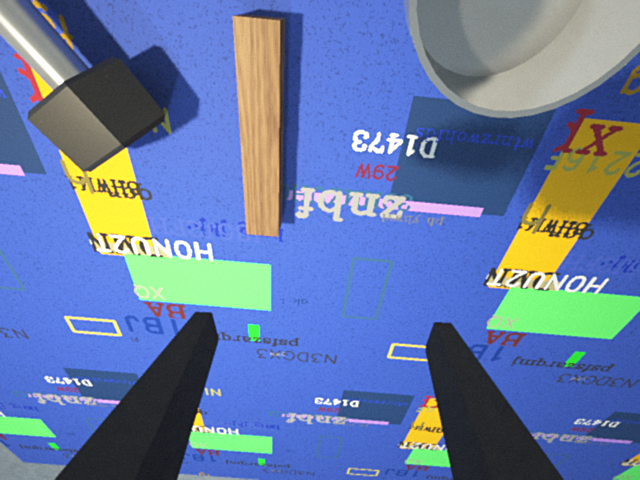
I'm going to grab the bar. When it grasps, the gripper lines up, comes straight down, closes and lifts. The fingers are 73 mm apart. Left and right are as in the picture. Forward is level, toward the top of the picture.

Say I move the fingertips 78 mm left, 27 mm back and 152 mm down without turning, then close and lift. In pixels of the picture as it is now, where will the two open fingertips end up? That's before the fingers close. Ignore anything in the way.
(179, 186) and (273, 190)

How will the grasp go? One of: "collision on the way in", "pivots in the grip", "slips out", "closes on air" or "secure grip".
collision on the way in

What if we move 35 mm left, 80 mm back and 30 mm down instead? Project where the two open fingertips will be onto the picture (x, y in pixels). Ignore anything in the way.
(195, 373) and (325, 379)

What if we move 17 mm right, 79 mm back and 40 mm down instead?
(289, 358) and (415, 364)

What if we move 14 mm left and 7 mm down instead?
(181, 309) and (384, 317)

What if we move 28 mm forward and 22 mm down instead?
(218, 221) and (430, 229)
